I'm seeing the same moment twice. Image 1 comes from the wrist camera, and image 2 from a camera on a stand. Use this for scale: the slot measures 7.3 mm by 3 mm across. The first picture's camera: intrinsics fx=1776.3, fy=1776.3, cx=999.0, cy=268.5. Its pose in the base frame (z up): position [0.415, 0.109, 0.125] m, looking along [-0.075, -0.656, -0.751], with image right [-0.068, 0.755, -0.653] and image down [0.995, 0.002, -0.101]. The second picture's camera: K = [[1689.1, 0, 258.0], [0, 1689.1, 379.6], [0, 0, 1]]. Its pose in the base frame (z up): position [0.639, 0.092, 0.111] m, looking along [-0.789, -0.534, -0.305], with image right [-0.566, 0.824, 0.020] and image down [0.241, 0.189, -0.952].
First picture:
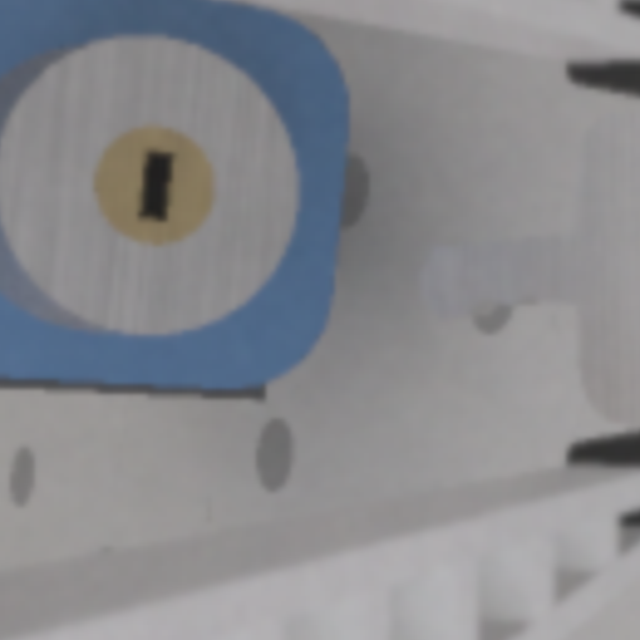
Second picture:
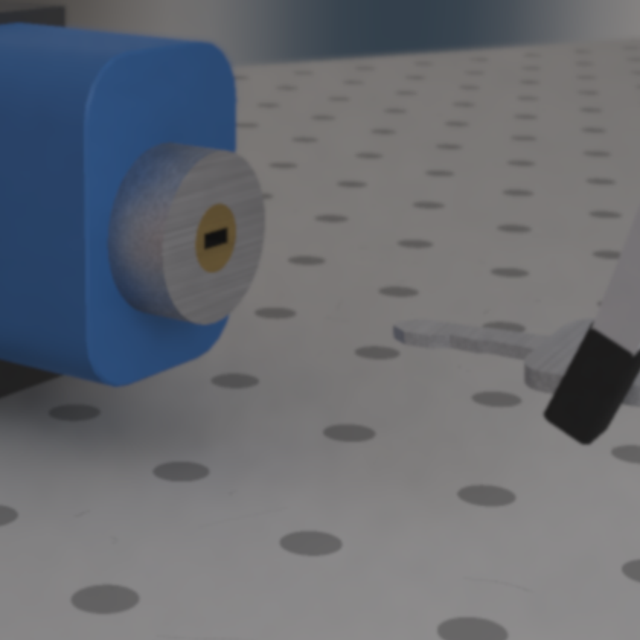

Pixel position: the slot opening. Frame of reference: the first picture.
(156, 185)

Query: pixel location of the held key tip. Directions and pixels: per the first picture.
(431, 284)

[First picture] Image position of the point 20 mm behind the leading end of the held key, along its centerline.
(552, 275)

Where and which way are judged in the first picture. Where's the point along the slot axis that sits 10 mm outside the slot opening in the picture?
(199, 182)

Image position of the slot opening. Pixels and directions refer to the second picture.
(216, 238)

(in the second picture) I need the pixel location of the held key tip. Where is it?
(396, 329)

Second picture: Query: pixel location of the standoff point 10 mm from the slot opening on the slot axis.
(262, 246)

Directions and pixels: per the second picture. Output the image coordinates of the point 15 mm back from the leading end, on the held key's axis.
(480, 341)

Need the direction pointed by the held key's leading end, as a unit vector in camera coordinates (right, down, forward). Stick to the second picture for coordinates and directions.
[-0.85, -0.14, 0.51]

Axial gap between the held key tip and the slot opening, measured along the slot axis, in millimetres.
43.1 mm

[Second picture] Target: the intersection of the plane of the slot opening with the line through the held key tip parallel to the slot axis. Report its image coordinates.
(184, 287)

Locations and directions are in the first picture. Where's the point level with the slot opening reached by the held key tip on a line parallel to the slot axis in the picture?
(214, 281)

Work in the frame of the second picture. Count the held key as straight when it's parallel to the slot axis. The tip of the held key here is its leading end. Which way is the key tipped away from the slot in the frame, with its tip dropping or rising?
dropping

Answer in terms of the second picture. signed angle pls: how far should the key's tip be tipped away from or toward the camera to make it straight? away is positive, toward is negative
+2°

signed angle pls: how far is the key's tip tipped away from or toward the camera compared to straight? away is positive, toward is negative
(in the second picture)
-2°

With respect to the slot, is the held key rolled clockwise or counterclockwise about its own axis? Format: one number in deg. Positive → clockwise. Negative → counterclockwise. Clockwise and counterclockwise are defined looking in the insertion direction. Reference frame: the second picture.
-6

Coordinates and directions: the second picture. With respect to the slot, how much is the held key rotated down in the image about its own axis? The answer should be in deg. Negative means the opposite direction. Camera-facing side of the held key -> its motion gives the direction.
6

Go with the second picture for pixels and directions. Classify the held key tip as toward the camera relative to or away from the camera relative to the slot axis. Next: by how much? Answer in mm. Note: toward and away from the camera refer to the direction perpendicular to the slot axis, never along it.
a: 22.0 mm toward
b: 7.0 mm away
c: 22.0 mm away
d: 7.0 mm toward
d

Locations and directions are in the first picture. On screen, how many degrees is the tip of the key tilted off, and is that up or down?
3°, down

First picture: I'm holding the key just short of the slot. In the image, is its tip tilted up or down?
Down
